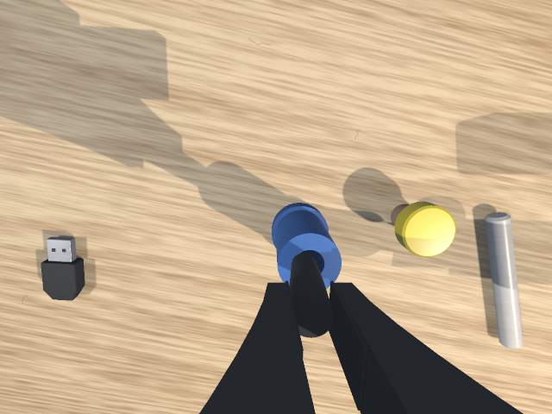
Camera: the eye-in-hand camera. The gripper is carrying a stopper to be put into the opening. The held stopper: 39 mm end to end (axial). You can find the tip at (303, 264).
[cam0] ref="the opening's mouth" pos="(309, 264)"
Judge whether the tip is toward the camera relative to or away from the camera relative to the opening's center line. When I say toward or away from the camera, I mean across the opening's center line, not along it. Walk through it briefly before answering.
Tip at (303, 264), opening at (309, 264)
Gap along the axis ≈ 0.4 mm
Pushed straight in, it lands at (303, 264)
Its miss has a component of 1.6 px toward the camera
Scale that way ≈ 2.42 px/mm
Offset = 1.6 / 2.42 = 0.7 mm
Answer: toward

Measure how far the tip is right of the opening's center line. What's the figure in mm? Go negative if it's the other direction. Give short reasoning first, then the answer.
Tip at (303, 264), opening at (309, 264)
Gap along the axis ≈ 0.4 mm
Pushed straight in, it lands at (303, 264)
Its miss has a component of 5.5 px left
Scale that way ≈ 2.59 px/mm
Offset = 5.5 / 2.59 = 2.1 mm
Answer: -2.1

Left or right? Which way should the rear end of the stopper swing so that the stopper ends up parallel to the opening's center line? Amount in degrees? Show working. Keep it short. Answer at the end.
Tip at (303, 264)
30 mm back along its center line: (308, 301)
If it were straight, that would be at (314, 304)
The difference has a component of 4.4 px left
At about 3.4 px/mm, that's 4.4 / 3.4 = 1.3 mm
Its rear end leans asin(1.3 / 30) = 2° that way, so its tip points right
Answer: right, 2 degrees

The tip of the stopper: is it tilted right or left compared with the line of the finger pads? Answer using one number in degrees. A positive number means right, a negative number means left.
6

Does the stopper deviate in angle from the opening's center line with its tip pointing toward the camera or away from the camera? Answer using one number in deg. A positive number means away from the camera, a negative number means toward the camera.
2

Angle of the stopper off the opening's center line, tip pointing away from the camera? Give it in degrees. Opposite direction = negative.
2
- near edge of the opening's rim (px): (305, 250)
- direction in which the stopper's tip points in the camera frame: [0.03, -0.19, 0.98]
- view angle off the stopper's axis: 21 degrees
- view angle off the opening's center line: 23 degrees
